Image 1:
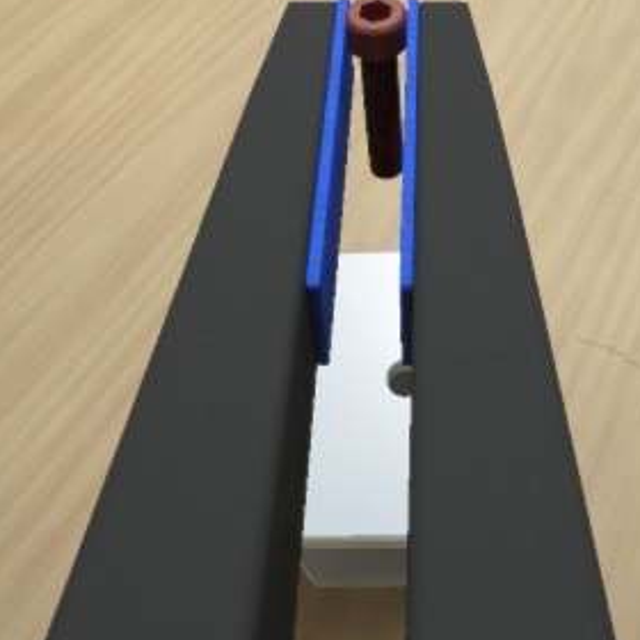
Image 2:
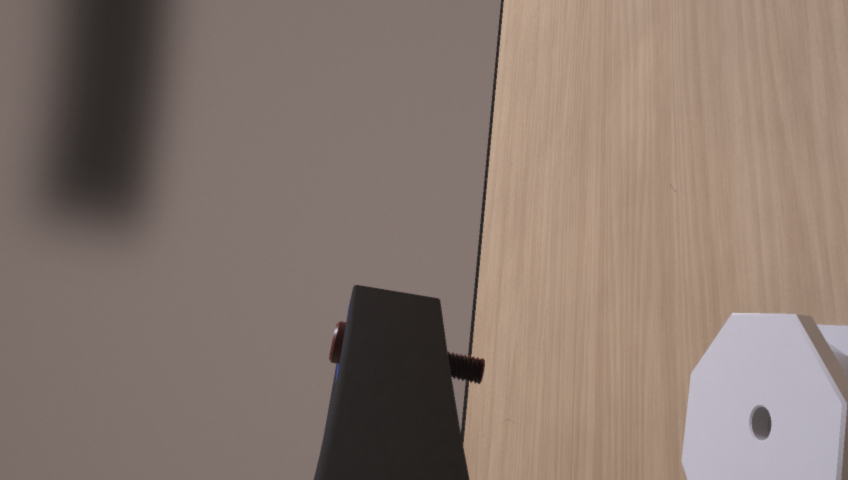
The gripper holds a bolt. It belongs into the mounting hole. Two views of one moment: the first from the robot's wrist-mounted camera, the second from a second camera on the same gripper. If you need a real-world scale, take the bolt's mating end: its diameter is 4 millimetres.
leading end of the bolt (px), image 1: (386,166)
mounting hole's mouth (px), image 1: (404,377)
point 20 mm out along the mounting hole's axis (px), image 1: (397,298)
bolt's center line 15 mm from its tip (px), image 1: (379,67)
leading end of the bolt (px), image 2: (481,371)
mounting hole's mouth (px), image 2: (759,423)
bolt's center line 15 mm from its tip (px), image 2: (383,351)
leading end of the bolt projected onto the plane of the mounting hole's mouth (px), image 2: (755,412)
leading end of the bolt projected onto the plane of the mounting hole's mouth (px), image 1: (405,363)

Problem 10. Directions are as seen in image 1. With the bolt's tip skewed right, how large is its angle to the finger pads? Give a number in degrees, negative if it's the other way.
2

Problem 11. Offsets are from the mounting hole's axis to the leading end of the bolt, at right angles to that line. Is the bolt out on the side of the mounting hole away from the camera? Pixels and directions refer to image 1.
Yes

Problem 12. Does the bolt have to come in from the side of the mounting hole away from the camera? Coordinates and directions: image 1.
Yes

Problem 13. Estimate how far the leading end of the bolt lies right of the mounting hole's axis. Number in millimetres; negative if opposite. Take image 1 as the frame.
0

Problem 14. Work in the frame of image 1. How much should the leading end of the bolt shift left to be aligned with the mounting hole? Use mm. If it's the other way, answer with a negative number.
0

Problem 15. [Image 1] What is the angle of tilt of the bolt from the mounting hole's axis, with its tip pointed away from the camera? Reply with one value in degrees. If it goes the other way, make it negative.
-4

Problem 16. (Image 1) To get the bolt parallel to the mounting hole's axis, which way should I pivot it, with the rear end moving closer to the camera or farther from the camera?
closer
